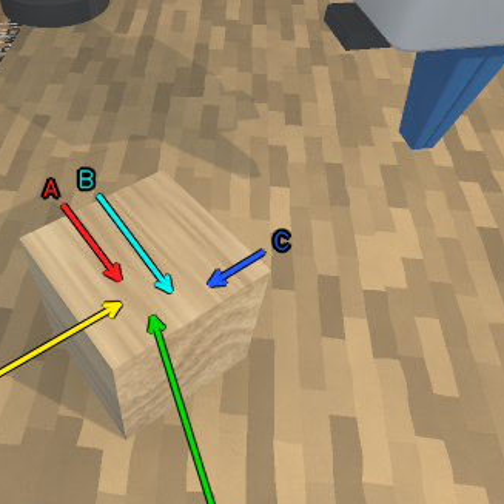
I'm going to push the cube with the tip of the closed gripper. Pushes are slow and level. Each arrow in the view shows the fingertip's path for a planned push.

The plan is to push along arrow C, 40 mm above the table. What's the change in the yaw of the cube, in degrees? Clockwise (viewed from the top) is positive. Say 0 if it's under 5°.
14
